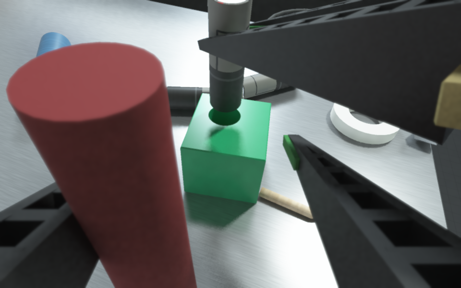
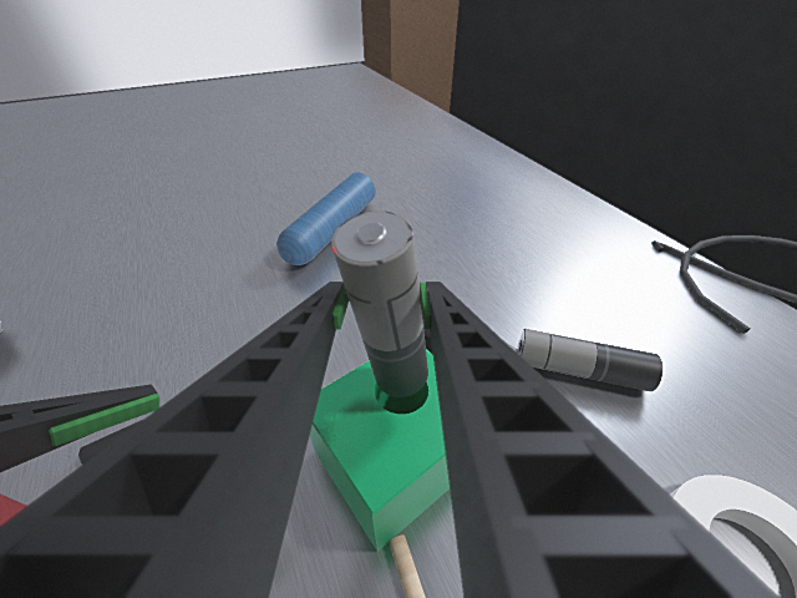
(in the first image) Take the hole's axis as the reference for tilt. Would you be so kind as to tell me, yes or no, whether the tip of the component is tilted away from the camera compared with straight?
Yes
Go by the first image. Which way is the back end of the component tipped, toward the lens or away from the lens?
Toward the lens
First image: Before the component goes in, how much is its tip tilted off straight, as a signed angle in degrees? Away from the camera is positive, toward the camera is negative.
+8.8°
